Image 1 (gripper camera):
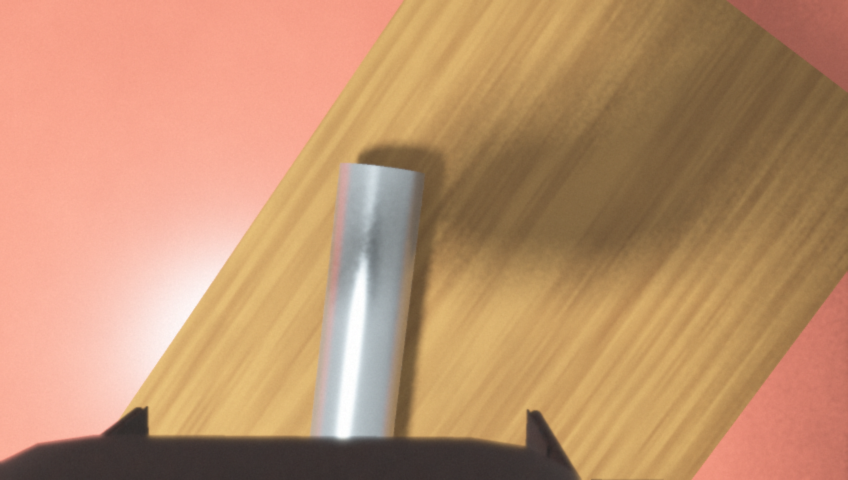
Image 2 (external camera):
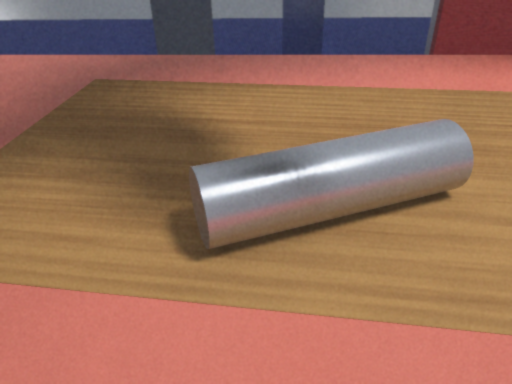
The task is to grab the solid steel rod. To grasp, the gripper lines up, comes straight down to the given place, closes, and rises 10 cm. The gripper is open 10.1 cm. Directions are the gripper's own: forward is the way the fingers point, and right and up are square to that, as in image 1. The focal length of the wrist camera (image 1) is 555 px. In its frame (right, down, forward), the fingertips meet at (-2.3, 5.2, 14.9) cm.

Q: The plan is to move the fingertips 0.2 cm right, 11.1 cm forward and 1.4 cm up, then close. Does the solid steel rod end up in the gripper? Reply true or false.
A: true

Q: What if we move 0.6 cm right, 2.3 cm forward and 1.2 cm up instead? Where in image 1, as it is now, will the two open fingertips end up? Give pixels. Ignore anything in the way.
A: (202, 365) and (529, 368)

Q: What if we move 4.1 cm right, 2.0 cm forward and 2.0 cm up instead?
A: (316, 341) and (648, 345)

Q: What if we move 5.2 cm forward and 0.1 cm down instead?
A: (217, 375) and (495, 378)

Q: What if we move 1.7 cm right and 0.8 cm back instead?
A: (201, 446) and (596, 449)

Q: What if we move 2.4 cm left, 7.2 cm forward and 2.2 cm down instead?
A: (172, 409) and (426, 411)

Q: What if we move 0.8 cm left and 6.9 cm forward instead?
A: (209, 358) and (468, 361)

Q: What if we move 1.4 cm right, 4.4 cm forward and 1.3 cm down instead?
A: (248, 417) and (537, 419)
